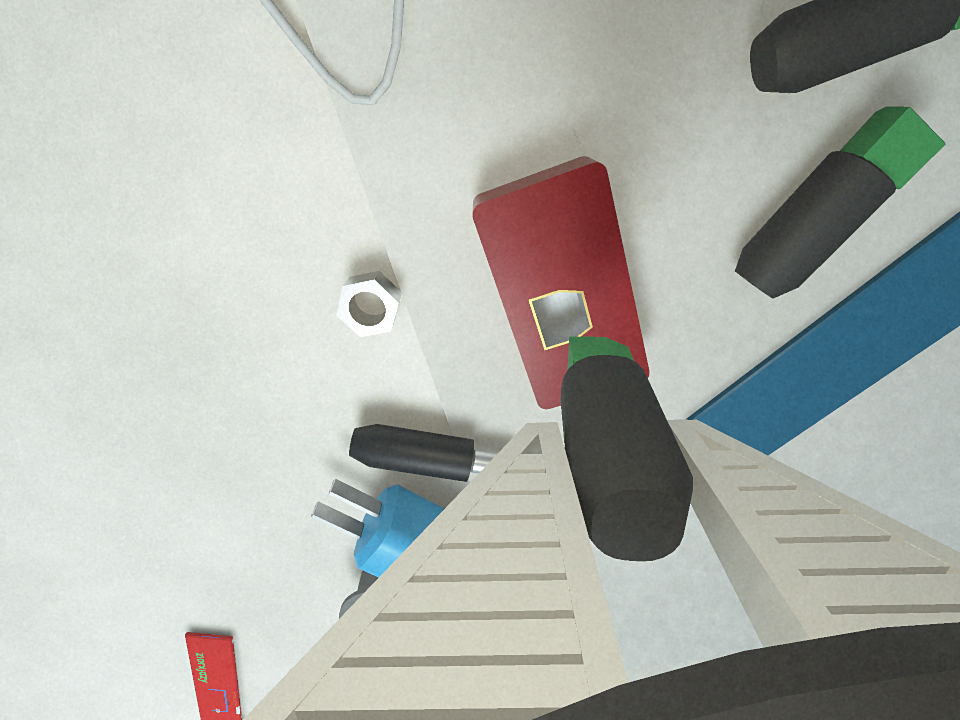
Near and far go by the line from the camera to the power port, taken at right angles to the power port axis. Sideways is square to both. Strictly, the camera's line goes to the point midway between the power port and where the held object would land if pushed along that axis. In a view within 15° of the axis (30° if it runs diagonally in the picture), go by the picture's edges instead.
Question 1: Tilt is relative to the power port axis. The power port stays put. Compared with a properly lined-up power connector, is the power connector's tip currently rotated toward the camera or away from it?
The tip is rotated 6° away from the camera.
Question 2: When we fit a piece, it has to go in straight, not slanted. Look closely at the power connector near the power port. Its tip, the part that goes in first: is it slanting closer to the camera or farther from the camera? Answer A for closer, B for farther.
B
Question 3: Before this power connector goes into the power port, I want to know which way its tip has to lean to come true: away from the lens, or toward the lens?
Toward the lens
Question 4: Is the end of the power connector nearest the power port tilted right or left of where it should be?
right
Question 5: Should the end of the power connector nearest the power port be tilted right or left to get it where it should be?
left
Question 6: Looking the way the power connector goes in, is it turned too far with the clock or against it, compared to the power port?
With it
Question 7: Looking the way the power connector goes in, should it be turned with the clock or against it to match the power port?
Against it
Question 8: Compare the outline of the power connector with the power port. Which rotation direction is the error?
Clockwise
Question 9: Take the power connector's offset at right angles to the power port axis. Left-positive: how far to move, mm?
3.0 mm
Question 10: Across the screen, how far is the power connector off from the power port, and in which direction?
3.0 mm to the right
